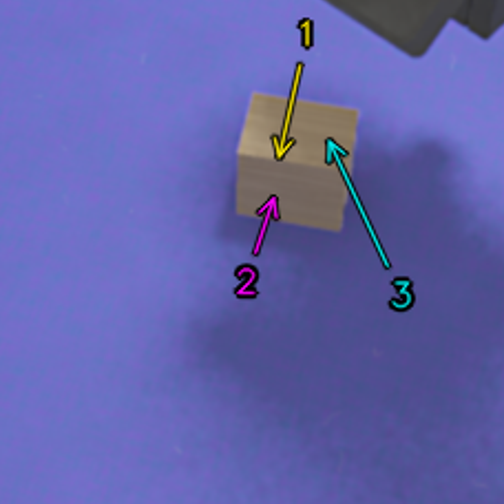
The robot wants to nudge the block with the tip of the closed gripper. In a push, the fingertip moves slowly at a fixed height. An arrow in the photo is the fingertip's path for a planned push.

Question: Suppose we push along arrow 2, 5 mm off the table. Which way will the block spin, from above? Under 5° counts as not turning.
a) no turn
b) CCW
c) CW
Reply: c
